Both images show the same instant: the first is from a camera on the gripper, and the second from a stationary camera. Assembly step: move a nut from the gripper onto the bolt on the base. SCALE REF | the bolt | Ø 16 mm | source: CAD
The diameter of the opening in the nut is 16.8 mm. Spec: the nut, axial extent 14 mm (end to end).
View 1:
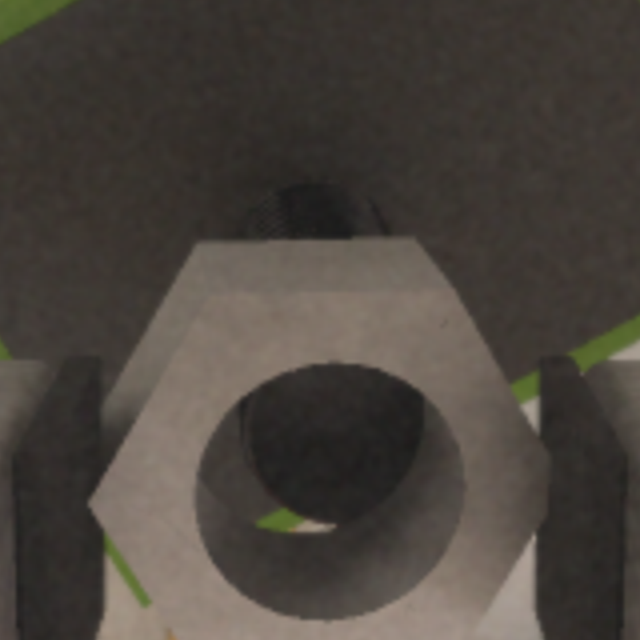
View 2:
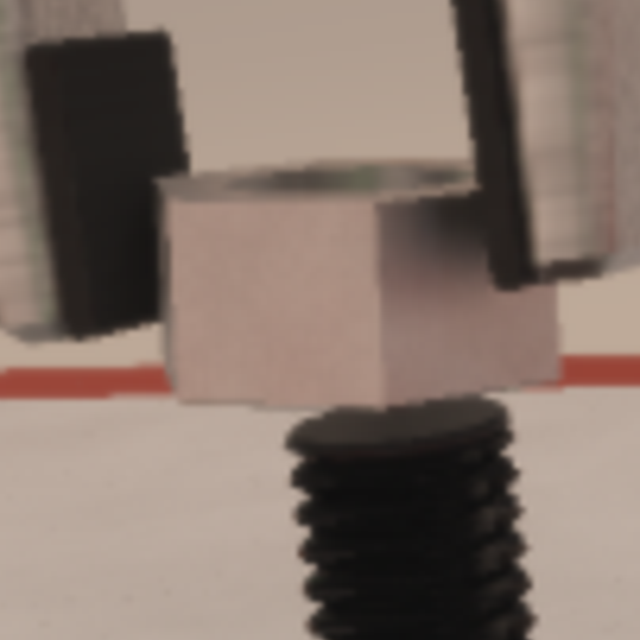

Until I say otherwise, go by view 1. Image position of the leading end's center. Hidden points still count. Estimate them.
[305, 418]
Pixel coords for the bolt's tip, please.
[351, 431]
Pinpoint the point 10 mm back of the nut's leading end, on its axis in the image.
[323, 472]
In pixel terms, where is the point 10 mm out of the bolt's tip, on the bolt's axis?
[364, 492]
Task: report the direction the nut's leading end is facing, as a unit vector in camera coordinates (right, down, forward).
[-0.12, -0.19, 0.97]
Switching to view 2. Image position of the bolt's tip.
[397, 419]
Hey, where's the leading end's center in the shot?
[359, 377]
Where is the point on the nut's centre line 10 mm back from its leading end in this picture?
[352, 232]
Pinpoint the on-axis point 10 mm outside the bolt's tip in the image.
[380, 273]
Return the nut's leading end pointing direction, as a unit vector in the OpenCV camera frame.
[0.03, 0.99, 0.14]
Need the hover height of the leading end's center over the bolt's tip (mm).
2.5 mm
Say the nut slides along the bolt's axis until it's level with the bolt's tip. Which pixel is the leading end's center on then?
[363, 413]
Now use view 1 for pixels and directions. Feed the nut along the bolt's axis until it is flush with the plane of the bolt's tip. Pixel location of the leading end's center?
[303, 404]
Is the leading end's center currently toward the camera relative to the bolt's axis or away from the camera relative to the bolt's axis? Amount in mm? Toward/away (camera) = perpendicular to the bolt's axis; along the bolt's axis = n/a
Toward, 2.7 mm
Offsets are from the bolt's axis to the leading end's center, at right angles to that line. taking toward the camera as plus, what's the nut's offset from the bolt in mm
+2.7 mm
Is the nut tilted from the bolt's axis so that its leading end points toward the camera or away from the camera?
Away
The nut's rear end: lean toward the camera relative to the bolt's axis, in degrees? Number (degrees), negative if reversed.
+3
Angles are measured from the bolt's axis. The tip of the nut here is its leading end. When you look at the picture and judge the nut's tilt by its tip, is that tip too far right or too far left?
The tip is too far left.
